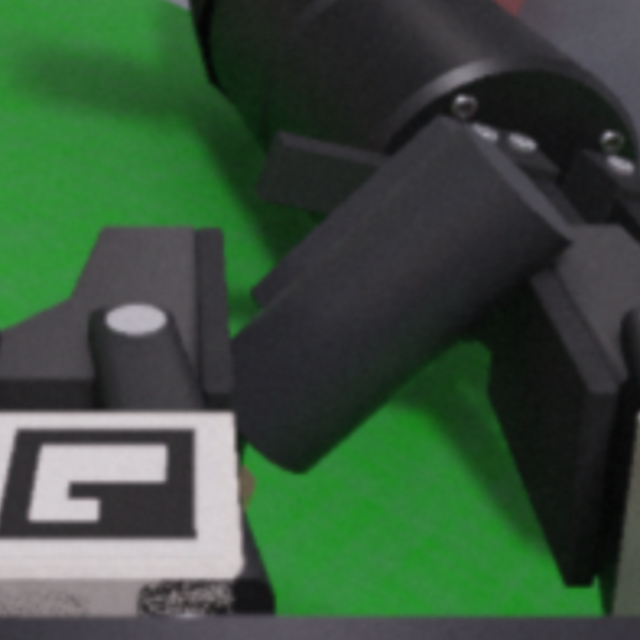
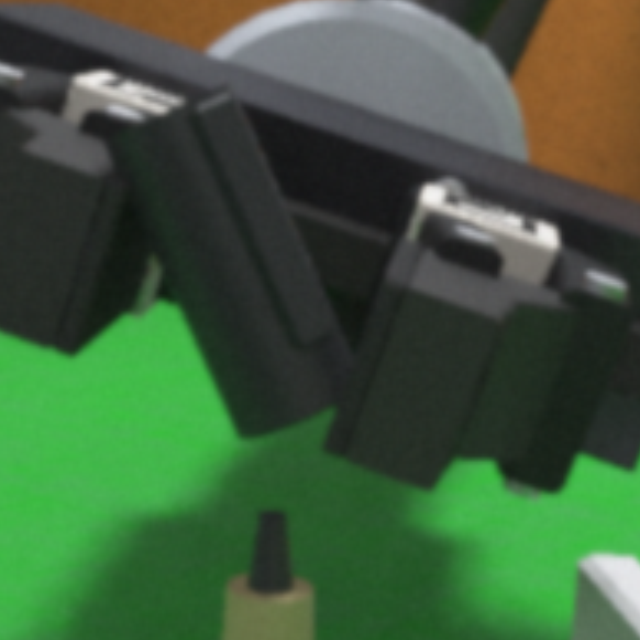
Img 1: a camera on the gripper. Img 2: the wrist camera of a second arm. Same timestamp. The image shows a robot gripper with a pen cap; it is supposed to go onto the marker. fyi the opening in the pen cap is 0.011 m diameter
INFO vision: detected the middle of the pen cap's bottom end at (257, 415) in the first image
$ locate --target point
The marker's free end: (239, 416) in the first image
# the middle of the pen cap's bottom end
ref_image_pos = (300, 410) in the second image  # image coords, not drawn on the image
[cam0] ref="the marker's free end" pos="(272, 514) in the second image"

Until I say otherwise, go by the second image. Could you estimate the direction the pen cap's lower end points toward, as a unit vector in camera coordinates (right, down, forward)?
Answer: [0.42, 0.90, 0.10]
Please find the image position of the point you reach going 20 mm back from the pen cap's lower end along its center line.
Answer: (221, 234)
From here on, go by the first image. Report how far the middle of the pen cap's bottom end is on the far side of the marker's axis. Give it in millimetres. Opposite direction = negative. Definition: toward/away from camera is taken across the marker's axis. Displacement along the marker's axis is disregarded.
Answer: -12.0
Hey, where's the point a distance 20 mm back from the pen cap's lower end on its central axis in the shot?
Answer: (410, 279)
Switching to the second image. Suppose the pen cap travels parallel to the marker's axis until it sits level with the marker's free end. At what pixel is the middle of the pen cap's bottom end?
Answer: (298, 481)
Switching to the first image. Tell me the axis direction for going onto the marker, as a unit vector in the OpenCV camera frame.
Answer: [-0.29, 0.90, 0.33]
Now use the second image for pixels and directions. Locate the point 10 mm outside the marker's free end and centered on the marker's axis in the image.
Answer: (276, 415)
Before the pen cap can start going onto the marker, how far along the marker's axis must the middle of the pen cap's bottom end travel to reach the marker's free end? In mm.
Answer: 7.7 mm
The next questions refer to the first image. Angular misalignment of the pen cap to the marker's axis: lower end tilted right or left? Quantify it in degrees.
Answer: 26° left
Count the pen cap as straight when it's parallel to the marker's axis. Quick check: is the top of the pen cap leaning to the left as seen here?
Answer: No.
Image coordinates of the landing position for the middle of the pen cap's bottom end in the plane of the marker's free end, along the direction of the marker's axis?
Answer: (233, 479)
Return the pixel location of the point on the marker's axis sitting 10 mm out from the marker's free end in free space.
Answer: (268, 336)
